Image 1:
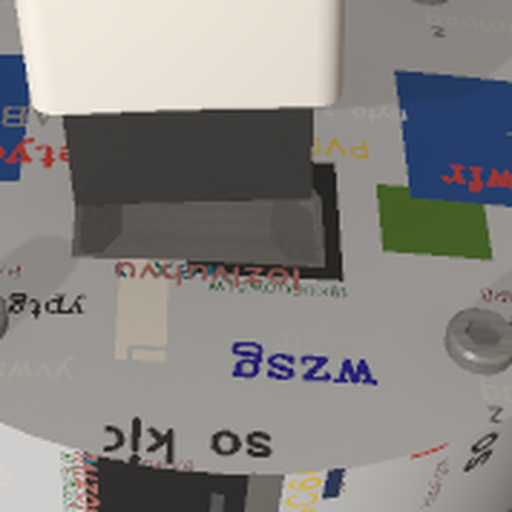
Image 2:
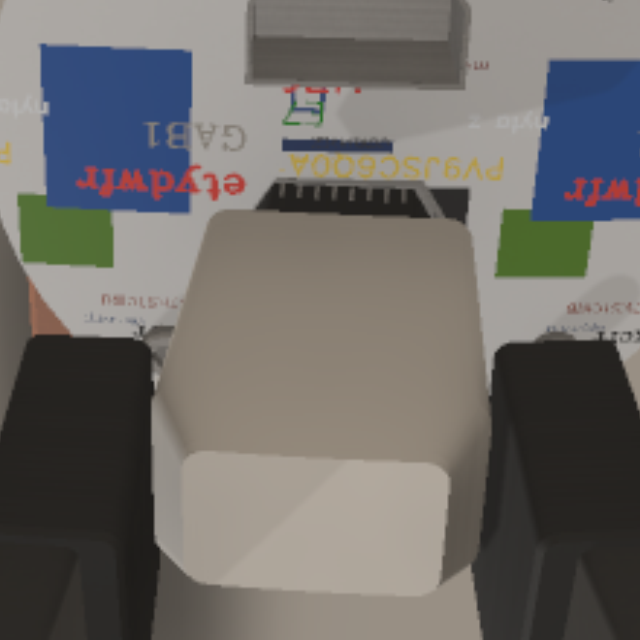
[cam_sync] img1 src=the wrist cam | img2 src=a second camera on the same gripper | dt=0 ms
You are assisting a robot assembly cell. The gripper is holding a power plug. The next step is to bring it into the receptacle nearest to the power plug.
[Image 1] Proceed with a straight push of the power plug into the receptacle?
No. Tilt the power plug's tail end 5° right and 6° towards the camera, pivoting on its leading end. Shift the power plug 1 mm right and 2 mm towards the camera. Then push it straight in.

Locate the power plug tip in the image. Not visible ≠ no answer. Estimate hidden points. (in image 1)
(192, 160)

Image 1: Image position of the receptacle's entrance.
(199, 203)

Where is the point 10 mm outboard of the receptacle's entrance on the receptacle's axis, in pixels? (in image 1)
(202, 130)

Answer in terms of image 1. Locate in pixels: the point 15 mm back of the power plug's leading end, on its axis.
(185, 33)

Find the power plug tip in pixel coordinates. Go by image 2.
(341, 241)

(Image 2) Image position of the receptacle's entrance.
(346, 238)

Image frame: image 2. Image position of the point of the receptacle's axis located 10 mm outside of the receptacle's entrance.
(349, 285)

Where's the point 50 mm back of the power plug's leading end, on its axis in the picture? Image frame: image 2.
(316, 499)

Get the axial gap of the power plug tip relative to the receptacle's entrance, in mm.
4 mm

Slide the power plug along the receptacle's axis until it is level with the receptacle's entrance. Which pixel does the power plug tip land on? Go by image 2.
(340, 223)

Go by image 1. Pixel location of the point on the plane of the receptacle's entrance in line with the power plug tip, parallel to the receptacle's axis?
(191, 188)
